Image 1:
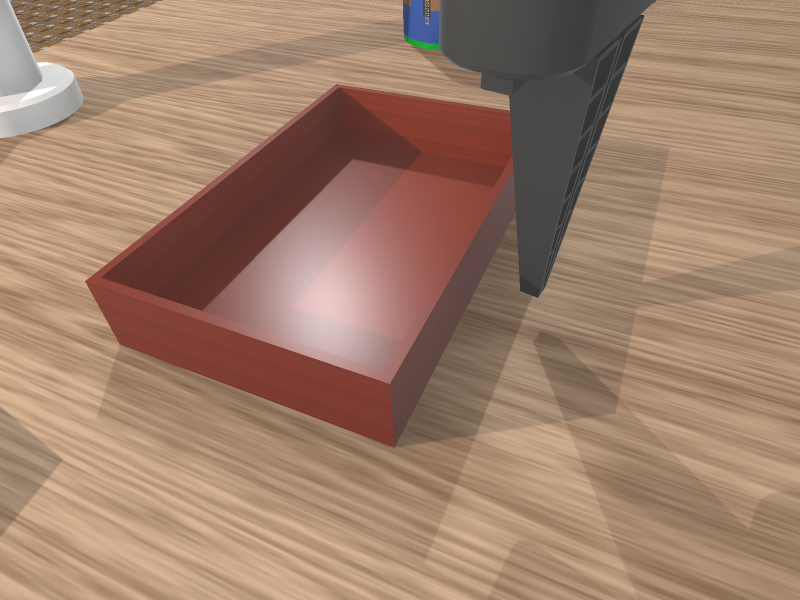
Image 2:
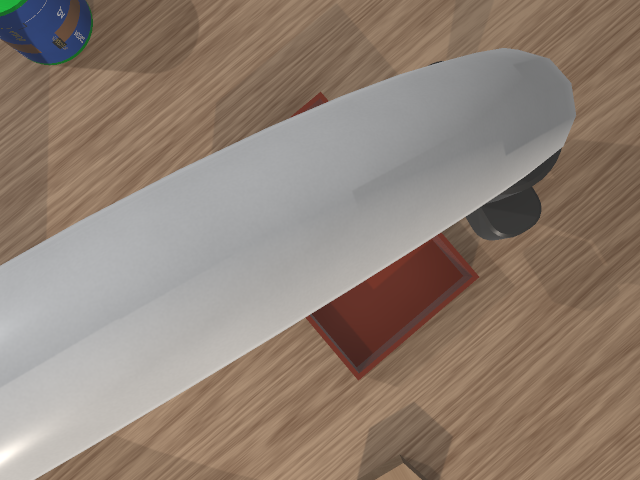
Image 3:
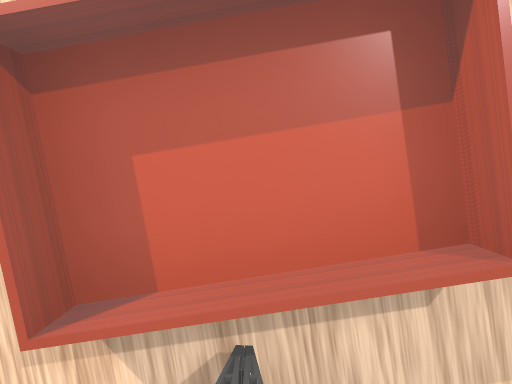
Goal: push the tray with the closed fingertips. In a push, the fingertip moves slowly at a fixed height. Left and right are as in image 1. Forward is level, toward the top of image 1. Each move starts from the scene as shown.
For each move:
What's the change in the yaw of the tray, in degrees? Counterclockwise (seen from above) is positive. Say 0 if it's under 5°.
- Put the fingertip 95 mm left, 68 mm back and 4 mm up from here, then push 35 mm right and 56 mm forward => 11
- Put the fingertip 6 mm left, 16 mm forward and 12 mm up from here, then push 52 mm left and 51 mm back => -8
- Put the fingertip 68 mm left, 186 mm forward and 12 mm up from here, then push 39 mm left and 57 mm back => 14
